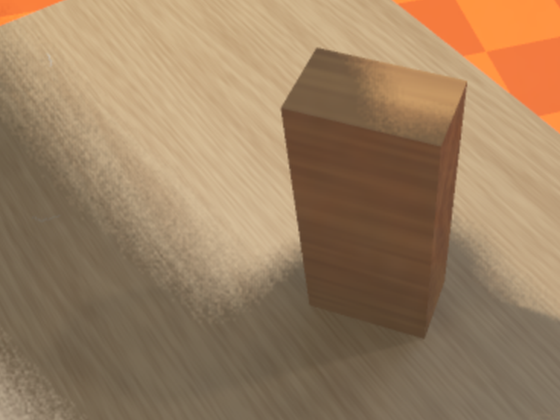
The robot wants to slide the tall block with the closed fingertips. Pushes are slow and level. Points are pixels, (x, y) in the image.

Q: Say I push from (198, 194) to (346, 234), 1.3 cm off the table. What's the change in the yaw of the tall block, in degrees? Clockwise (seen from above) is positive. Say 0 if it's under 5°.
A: 11
